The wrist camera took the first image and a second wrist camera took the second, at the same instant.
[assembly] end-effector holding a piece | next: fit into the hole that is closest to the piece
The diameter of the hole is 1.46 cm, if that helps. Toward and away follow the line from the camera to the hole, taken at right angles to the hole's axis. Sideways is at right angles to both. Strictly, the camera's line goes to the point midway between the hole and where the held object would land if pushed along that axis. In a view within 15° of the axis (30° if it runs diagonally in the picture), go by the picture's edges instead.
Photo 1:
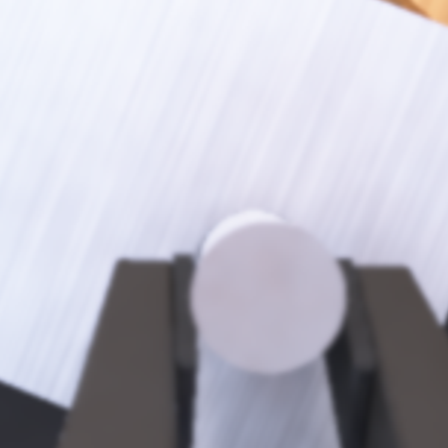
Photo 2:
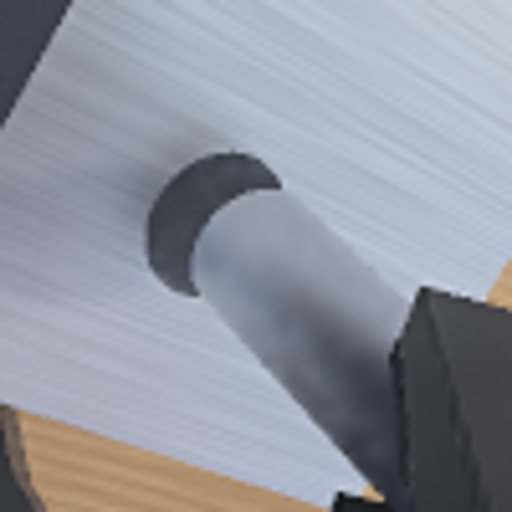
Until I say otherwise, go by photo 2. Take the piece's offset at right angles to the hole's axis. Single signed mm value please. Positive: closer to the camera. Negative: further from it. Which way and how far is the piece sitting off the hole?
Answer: -0.9
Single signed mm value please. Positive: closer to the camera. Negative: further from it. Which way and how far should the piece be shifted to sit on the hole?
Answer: 0.9
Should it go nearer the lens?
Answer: Yes
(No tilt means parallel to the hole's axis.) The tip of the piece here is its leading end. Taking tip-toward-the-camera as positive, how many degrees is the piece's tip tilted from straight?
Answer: 2 degrees
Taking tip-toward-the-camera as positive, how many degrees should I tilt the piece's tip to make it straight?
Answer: -2 degrees
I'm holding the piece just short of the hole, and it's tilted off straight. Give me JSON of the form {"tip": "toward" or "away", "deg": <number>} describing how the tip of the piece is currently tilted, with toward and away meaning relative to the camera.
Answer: {"tip": "toward", "deg": 2}
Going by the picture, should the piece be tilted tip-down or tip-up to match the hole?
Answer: tip-down
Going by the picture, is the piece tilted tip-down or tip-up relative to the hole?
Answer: tip-up
